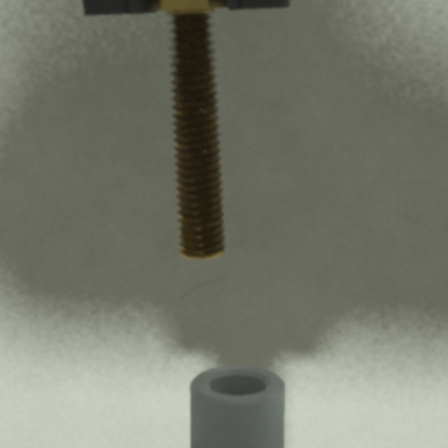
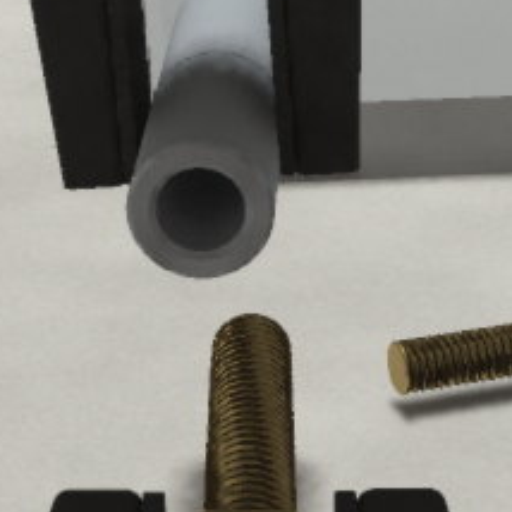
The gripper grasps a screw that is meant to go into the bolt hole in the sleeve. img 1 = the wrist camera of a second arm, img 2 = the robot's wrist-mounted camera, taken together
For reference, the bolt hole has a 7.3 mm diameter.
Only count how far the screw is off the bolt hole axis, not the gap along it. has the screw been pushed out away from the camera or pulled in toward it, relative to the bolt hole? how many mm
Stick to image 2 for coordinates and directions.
pushed out away from the camera, 3 mm
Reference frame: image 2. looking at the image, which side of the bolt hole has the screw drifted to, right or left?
right
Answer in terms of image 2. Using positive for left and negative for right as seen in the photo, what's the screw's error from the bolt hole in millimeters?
-5 mm
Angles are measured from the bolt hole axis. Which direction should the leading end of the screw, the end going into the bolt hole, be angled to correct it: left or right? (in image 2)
right
